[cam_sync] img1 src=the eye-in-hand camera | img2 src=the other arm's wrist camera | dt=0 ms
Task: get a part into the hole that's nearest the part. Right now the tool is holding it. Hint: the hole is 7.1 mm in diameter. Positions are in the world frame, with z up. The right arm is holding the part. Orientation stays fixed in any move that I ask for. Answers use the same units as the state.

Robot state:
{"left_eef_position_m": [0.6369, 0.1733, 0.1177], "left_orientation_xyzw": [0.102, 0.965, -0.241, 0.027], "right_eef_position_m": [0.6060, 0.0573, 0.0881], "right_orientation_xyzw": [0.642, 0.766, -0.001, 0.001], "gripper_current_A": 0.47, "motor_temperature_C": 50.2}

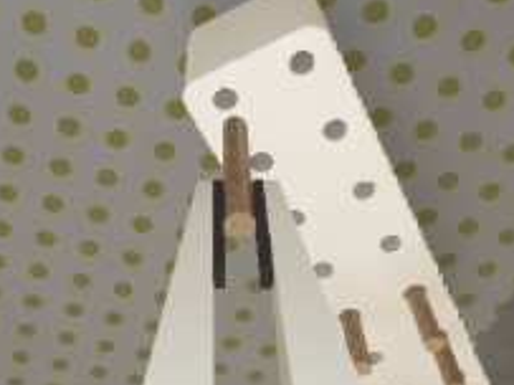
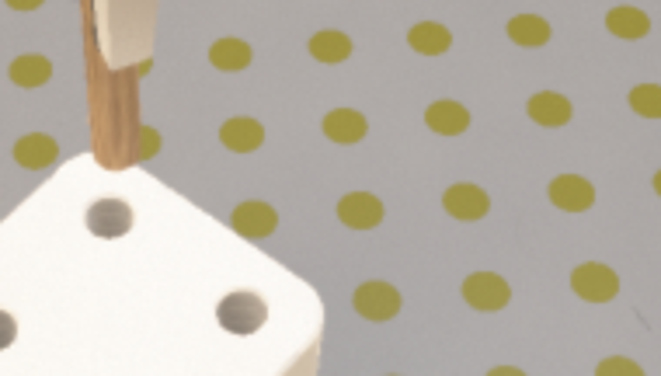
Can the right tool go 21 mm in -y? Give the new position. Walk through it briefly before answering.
Now at [0.6060, 0.0573, 0.0881]
Move by [0.0000, -0.0210, 0.0000]
x: 0.6060 + 0.0000 = 0.6060
y: 0.0573 - 0.0210 = 0.0363
z: 0.0881 + 0.0000 = 0.0881
Final answer: [0.6060, 0.0363, 0.0881]
